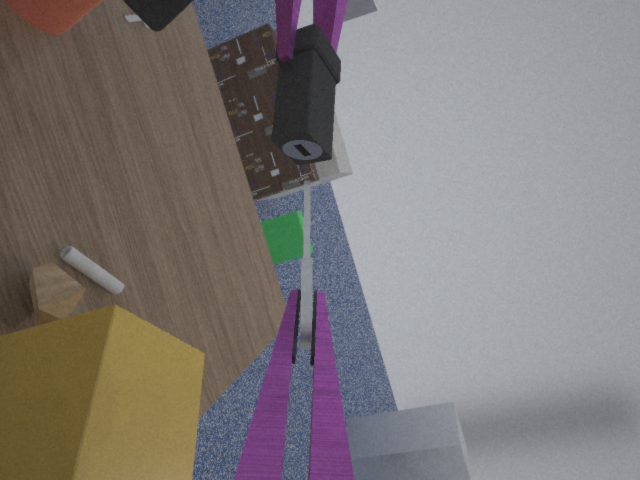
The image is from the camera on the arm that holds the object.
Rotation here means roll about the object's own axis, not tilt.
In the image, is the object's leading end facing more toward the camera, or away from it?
away
